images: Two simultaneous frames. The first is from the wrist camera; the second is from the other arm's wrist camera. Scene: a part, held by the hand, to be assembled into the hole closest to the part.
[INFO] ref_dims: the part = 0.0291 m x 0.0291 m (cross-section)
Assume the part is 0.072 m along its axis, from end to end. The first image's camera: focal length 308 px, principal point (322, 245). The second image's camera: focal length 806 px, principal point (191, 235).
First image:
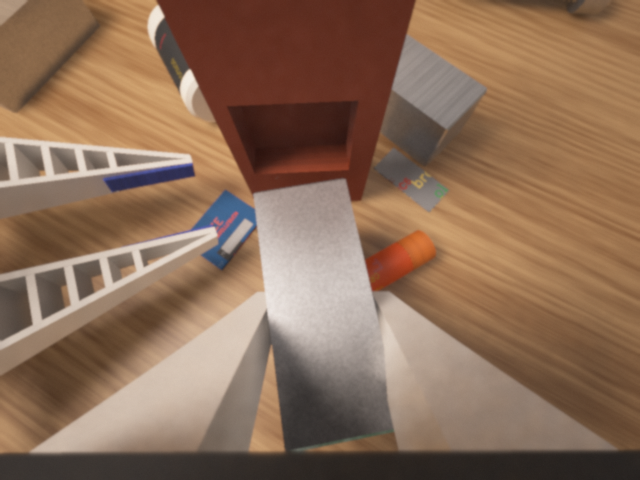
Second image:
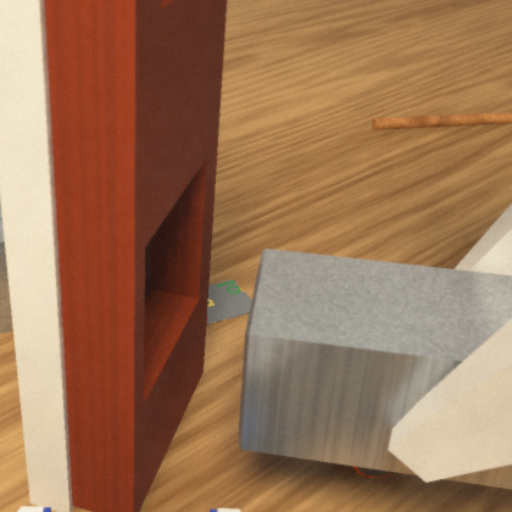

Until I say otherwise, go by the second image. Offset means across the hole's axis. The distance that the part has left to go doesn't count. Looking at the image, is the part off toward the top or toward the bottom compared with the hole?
It's off toward the bottom of the image.

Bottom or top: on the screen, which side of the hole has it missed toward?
bottom

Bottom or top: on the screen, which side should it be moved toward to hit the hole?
top

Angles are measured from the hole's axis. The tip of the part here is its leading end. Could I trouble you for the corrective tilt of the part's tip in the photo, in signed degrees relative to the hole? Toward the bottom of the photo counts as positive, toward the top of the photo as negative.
-6°

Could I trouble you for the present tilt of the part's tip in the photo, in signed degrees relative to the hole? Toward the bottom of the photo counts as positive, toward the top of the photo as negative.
+6°

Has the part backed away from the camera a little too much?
Yes

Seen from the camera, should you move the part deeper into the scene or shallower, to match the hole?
Shallower

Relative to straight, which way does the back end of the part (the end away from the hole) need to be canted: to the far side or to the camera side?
Camera side
